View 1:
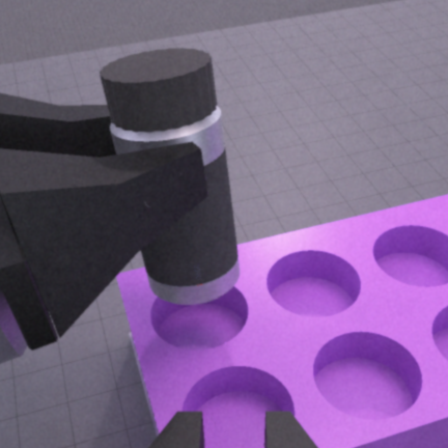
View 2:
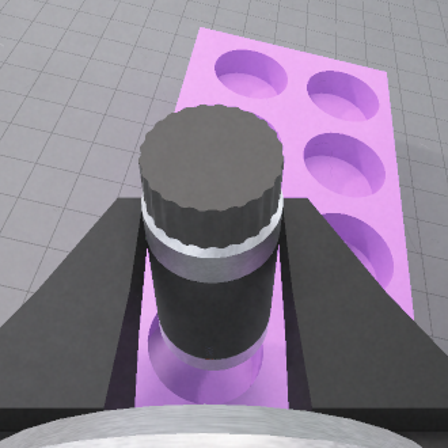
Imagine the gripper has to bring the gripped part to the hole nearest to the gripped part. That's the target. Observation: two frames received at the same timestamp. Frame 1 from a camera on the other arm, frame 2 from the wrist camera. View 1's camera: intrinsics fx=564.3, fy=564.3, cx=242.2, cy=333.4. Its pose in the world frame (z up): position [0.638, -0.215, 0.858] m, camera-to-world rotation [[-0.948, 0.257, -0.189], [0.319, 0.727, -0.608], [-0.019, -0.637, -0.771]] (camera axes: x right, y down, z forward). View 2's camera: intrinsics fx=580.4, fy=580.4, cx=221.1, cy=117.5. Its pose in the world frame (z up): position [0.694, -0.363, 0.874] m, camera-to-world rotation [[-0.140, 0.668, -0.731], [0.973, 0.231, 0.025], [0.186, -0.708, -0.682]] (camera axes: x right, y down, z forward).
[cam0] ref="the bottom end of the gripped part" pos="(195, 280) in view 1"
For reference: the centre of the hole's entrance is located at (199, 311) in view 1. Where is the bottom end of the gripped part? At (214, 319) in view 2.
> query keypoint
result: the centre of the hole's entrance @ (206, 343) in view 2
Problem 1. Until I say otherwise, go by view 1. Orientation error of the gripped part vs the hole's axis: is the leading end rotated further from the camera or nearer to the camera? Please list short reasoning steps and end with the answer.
If it were straight, the gripped part would be seen about 45° from end-on
It's seen about 56° from end-on
Its top leans 56 - 45 = 11° further from the camera, so its leading end points nearer to the camera
Final answer: nearer
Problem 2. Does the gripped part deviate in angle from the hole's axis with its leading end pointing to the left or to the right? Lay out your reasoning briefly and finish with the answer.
Leading end at (195, 280)
50 mm back along its center line: (168, 133)
If it were straight, that would be at (180, 147)
The difference has a component of 10.2 px to the left
At about 3.69 px/mm, that's 10.2 / 3.69 = 2.8 mm
Its top leans asin(2.8 / 50) = 3° that way, so its leading end points to the right
Final answer: right
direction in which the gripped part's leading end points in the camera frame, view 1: [0.10, 0.75, 0.65]
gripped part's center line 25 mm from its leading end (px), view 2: (213, 270)
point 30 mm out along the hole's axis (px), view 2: (225, 292)
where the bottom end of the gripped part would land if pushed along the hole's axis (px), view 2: (205, 343)
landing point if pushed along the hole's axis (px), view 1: (199, 310)
